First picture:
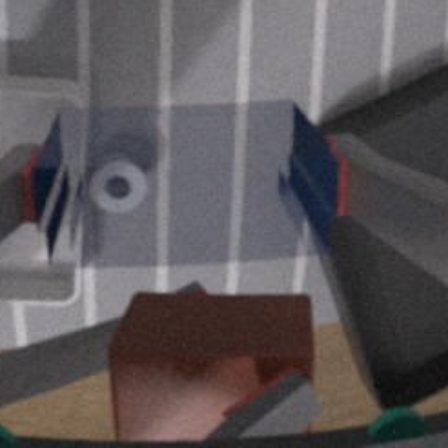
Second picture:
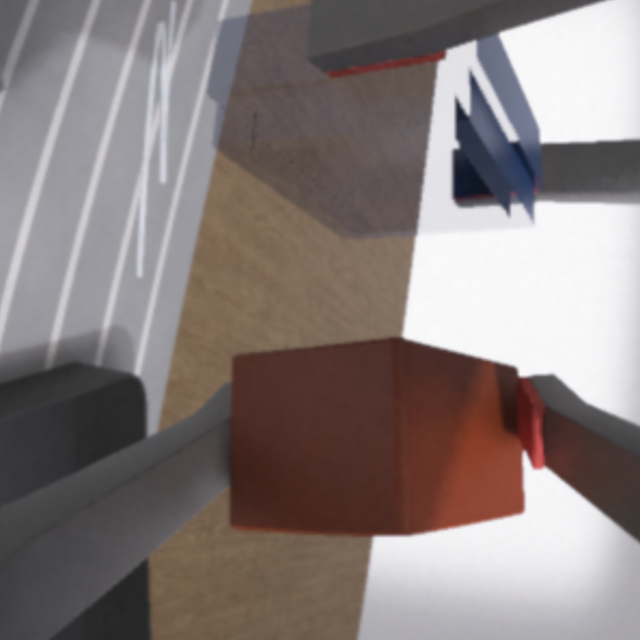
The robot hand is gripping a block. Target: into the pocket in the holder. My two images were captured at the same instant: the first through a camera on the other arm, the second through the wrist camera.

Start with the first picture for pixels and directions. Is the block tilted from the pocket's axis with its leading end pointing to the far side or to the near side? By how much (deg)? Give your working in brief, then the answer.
Leading end at (215, 321)
30 mm back along its center line: (217, 409)
If it were straight, that would be at (216, 405)
The difference has a component of 4.7 px to the near side
At about 2.17 px/mm, that's 4.7 / 2.17 = 2.2 mm
Its rear end leans asin(2.2 / 30) = 4° that way, so its leading end points to the far side
Answer: far side, 4°
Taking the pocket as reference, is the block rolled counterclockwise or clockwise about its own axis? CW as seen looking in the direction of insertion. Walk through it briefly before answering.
Across its leading end, its midline runs from (123, 317) to (310, 320)
Matched to the pocket, that would run from (120, 325) to (308, 312)
So it's rolled about 11° counterclockwise
Answer: counterclockwise
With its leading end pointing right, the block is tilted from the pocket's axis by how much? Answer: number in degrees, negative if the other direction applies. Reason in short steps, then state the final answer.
Leading end at (215, 321)
30 mm back along its center line: (217, 409)
If it were straight, that would be at (216, 405)
The difference has a component of 0.5 px right
At about 3.66 px/mm, that's 0.5 / 3.66 = 0.1 mm
Its rear end leans asin(0.1 / 30) = 0° that way
Answer: 0
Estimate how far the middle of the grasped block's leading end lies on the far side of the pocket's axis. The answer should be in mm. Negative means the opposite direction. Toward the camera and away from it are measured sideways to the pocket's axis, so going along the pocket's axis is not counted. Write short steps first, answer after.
The first picture: leading end at (215, 321), pocket at (184, 223)
The second picture: leading end at (386, 362), pocket at (393, 193)
Let g be the gap along the axis, d the offset away from the first picture's camera, and s the offset to the right in the first picture
s ≈ 7.2 mm
In the first picture it looks 26.9 mm out along the axis: 0.91 g - 0.42 d + 0.01 s = 26.9
In the second picture it looks -0.1 mm across the axis (right is positive): -0.92 d + 0.4 s = -0.1
Solving: g = 31.0 mm, d = 3.2 mm
Answer: 3.2
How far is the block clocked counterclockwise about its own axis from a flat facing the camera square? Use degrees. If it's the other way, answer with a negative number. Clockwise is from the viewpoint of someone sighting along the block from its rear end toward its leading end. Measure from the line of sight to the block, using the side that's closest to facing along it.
6
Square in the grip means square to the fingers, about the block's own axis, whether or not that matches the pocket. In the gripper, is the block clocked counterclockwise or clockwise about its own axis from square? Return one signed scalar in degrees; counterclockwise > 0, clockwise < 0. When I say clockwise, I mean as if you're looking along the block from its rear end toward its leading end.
30
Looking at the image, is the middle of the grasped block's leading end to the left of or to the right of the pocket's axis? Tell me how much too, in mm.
right, 7.2 mm
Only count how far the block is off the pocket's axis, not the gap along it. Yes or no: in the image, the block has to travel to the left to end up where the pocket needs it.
Yes
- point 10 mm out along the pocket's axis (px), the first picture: (185, 259)
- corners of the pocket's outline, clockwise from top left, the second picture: (244, 153), (450, 132), (513, 224), (354, 234)
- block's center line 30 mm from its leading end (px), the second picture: (389, 522)
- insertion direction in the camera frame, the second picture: [0.05, -0.92, 0.40]
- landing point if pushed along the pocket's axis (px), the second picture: (392, 205)
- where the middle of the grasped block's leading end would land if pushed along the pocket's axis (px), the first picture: (214, 217)
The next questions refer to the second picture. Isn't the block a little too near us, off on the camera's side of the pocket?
No
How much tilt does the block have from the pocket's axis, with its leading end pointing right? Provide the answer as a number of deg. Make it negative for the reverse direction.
-4
